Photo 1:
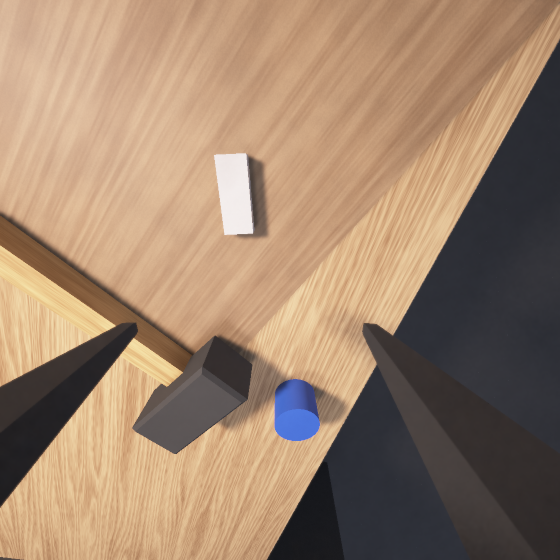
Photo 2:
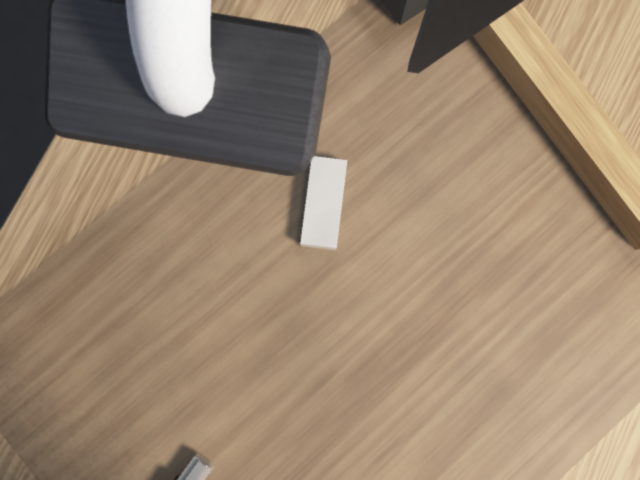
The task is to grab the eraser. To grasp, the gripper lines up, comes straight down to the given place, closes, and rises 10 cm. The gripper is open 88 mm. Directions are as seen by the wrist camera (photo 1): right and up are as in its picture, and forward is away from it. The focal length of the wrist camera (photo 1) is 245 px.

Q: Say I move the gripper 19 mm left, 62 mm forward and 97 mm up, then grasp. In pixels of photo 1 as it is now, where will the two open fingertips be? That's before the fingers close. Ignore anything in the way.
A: (164, 157) and (300, 159)

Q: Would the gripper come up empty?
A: No

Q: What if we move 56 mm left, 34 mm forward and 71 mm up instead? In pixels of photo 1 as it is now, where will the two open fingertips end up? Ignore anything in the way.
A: (68, 180) and (236, 182)

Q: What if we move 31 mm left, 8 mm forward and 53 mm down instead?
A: (76, 447) and (284, 446)

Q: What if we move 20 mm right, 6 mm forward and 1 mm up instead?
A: (193, 320) and (404, 321)

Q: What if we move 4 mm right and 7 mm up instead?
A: (148, 308) and (373, 309)

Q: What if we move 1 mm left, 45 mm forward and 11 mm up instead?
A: (181, 292) and (335, 293)

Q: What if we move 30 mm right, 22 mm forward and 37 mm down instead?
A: (227, 395) and (409, 395)

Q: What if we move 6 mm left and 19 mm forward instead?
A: (148, 318) and (337, 319)
